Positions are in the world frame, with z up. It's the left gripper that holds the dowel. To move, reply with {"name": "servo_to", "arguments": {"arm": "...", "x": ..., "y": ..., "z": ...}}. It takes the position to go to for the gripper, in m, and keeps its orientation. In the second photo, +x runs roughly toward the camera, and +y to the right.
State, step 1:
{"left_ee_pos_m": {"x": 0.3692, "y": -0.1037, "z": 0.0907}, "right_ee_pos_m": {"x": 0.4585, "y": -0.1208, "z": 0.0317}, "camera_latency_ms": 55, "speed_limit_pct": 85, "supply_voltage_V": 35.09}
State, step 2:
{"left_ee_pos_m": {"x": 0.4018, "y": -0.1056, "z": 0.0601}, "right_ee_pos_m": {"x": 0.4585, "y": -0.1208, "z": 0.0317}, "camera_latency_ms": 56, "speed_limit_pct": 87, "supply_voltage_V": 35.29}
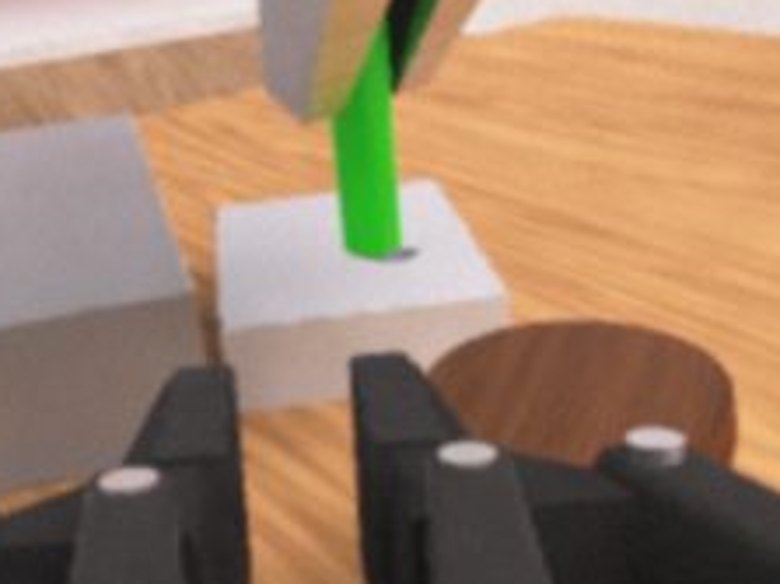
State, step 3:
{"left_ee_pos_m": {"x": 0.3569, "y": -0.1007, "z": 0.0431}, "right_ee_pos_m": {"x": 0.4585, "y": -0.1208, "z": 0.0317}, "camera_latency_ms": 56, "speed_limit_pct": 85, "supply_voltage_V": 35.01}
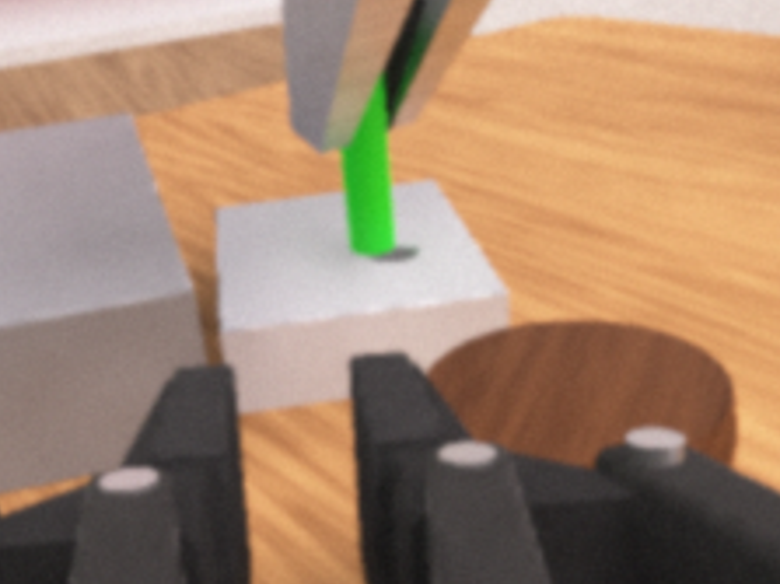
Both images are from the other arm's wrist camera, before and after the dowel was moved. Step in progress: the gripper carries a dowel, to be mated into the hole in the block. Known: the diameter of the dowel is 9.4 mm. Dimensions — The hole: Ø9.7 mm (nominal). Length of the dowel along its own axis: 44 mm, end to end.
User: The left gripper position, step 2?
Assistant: {"x": 0.4018, "y": -0.1056, "z": 0.0601}
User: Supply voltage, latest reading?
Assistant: 35.01 V
